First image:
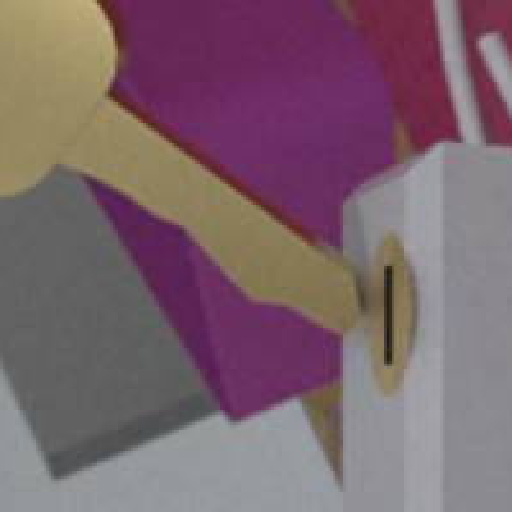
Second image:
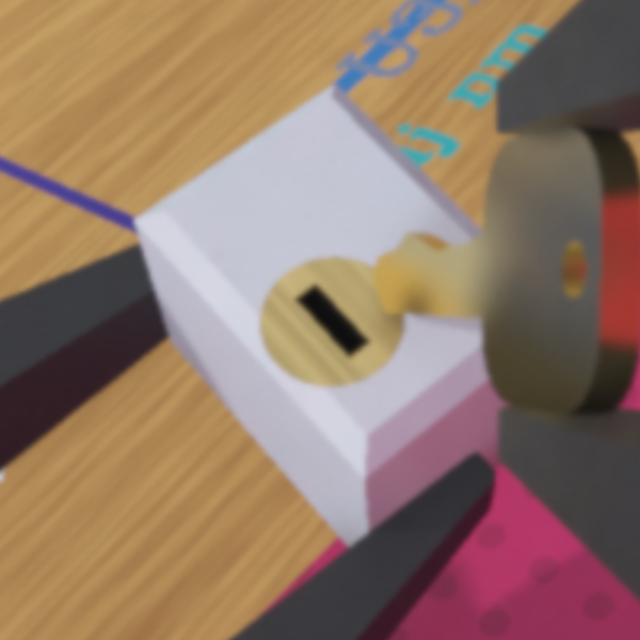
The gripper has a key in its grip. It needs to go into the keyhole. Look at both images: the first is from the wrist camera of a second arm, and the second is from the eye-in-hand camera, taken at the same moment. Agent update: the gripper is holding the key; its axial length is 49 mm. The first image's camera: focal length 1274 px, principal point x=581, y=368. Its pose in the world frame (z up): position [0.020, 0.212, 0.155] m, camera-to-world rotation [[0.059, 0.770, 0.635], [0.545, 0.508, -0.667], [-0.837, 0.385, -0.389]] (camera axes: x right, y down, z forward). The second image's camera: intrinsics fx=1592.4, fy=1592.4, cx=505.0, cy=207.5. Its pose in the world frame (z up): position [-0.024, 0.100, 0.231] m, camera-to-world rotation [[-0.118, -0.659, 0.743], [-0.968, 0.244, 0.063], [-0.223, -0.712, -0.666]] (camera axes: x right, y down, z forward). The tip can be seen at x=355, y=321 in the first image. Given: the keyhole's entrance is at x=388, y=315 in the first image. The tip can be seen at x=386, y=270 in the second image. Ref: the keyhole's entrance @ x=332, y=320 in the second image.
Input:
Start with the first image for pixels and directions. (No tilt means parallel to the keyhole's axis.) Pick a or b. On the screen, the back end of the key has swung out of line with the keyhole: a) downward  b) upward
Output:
b
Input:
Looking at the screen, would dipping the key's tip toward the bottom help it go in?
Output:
No
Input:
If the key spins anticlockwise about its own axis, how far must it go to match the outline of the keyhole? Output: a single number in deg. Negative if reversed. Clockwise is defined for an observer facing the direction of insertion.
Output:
36.6
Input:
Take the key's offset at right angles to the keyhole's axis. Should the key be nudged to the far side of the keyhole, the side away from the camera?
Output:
No
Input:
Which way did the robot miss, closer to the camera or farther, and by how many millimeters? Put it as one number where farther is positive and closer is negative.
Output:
+7 mm
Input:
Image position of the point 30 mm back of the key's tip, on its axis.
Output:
x=57, y=109
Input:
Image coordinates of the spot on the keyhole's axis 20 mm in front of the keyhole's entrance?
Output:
x=140, y=310
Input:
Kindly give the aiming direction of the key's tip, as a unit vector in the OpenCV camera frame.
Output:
[0.75, 0.56, 0.35]
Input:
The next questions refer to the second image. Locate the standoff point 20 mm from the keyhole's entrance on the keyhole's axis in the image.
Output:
x=321, y=216
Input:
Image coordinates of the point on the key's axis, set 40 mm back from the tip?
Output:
x=567, y=270
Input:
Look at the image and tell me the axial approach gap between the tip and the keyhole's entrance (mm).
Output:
1 mm
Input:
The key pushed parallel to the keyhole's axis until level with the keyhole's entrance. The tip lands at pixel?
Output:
x=386, y=276
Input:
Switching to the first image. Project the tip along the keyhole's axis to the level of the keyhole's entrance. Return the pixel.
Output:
x=367, y=322
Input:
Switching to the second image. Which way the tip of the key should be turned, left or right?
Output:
It should be turned to the right.
